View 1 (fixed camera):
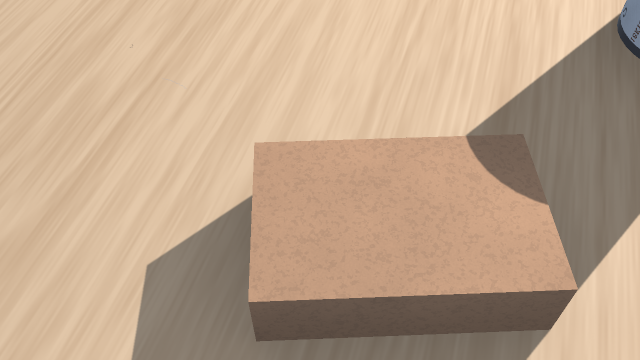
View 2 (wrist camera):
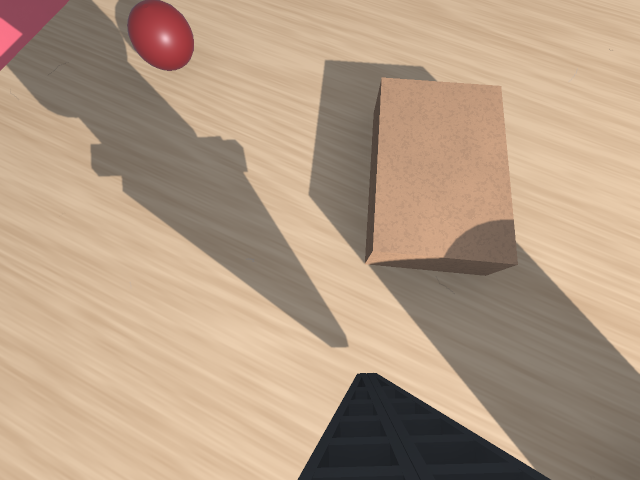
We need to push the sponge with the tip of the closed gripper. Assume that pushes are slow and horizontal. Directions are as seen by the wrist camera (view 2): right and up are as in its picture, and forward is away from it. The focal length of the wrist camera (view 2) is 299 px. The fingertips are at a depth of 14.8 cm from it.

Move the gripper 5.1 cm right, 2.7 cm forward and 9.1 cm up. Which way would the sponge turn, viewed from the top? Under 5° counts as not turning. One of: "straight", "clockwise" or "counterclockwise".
counterclockwise
